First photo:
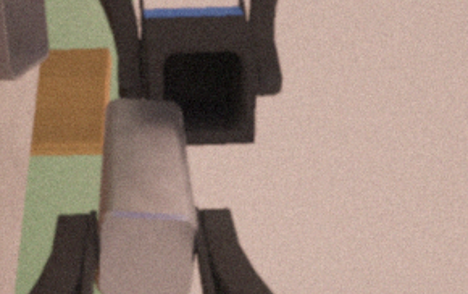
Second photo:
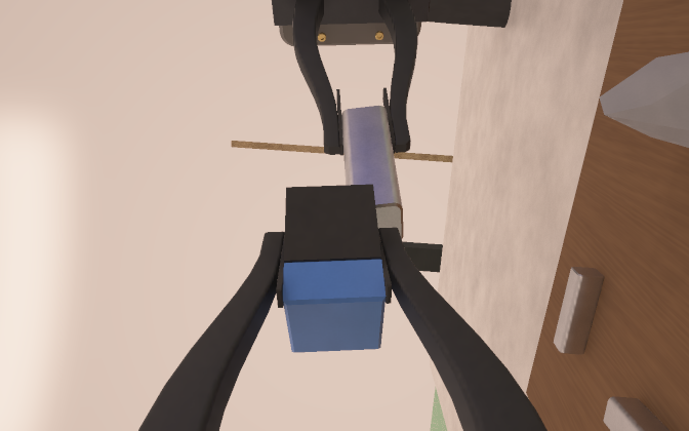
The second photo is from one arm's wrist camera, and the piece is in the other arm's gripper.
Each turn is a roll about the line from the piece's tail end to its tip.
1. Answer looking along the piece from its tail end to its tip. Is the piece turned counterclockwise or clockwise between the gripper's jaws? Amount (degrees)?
Clockwise, 6°
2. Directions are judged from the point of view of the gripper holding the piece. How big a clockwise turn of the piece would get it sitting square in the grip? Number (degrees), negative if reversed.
-6
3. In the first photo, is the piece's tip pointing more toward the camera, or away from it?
Away
